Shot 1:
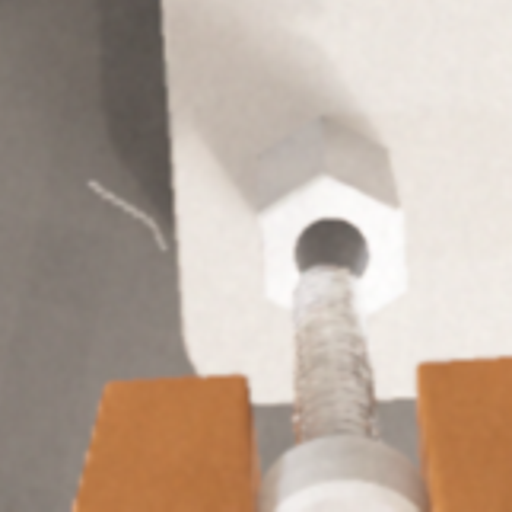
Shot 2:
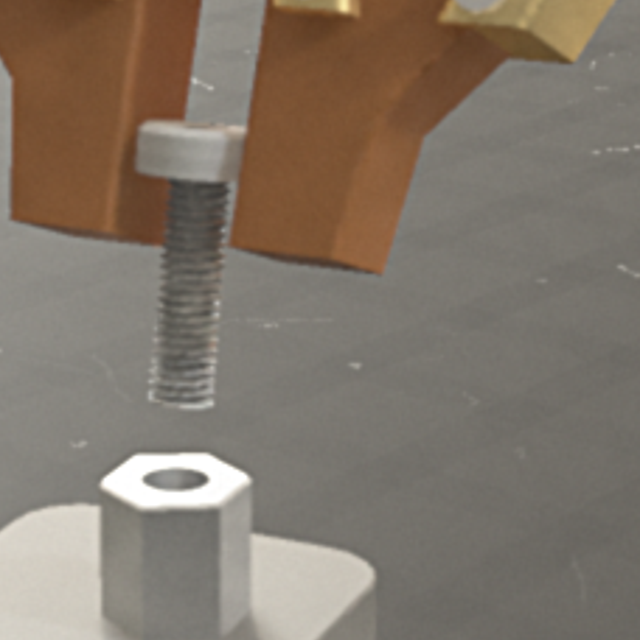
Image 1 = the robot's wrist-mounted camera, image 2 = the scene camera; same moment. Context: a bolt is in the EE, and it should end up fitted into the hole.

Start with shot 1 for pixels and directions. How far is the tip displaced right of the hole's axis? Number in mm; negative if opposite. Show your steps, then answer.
Tip at [327, 296], hole at [331, 254]
Gap along the axis ≈ 7.6 mm
Pushed straight in, it lands at [323, 252]
Its miss has a component of 8.3 px left
Scale that way ≈ 11.88 px/mm
Offset = 8.3 / 11.88 = 0.7 mm
So: -0.7
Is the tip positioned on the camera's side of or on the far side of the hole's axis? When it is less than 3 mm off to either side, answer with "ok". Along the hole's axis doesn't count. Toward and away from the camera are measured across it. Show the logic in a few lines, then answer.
Shot 1: tip at [327, 296], hole at [331, 254]
Shot 2: tip at [180, 403], hole at [175, 479]
Let g be the gap along the axis, d the offset away from shot 1's camera, and s the offset to the right in shot 1
s ≈ -0.7 mm
In shot 1 it looks 3.0 mm out along the axis: 0.42 g + 0.91 d + 0.01 s = 3.0
In shot 2 it looks 6.8 mm out along the axis: 0.93 g + 0.34 d + 0.15 s = 6.8
Solving: g = 7.5 mm, d = -0.1 mm
So: ok
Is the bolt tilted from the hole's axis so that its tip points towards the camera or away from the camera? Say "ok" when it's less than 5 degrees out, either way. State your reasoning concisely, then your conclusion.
If it were straight, the bolt would be seen about 26° from end-on
It's seen about 38° from end-on
Its tail end leans 38 - 26 = 12° away from the camera, so its tip points towards the camera
So: towards
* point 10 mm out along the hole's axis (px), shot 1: [337, 313]
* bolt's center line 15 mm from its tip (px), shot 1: [338, 442]
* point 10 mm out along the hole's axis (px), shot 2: [174, 376]
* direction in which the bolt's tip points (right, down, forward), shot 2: [-0.08, 0.98, 0.16]
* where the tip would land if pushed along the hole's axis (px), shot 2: [181, 481]
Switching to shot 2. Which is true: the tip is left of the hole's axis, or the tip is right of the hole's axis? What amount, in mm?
right, 0.5 mm
